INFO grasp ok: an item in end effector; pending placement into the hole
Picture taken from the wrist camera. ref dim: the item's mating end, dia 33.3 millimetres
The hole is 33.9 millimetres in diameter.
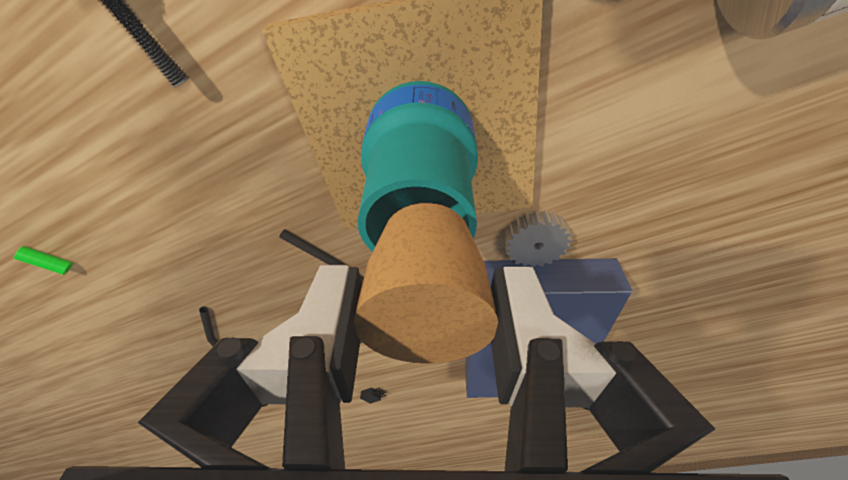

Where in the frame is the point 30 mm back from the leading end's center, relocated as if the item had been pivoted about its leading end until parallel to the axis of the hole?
[425, 318]
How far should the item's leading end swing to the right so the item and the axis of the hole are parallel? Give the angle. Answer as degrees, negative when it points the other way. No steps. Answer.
0
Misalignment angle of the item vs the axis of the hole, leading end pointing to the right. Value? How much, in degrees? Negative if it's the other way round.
0
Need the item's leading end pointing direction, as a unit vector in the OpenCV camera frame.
[0.01, -0.70, 0.71]
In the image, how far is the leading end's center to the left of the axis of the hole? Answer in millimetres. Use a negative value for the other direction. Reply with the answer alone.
-3.0
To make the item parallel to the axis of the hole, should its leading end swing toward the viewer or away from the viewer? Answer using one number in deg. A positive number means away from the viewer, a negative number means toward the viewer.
0
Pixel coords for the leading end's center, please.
[426, 235]
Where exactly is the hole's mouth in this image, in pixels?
[417, 228]
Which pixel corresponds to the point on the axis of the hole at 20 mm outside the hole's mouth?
[415, 275]
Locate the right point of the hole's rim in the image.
[468, 229]
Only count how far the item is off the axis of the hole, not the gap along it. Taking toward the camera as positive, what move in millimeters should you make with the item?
-3.4 mm
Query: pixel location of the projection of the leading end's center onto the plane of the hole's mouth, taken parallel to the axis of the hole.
[426, 220]
